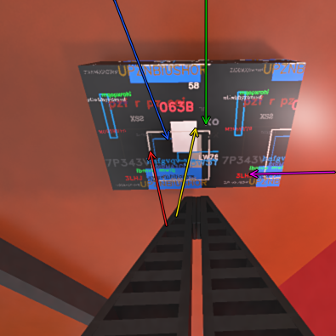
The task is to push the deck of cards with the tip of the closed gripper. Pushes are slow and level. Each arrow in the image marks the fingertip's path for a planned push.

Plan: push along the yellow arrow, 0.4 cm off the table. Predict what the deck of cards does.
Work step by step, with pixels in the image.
The push goes from (176, 216) to (195, 128).
In the image, it goes mostly up.
The center of mass is at (195, 127).
The push's line passes through the center of mass.
Pushing up, through the center of mass, slides it with almost no turn.
Answer: It slides along with almost no turn.
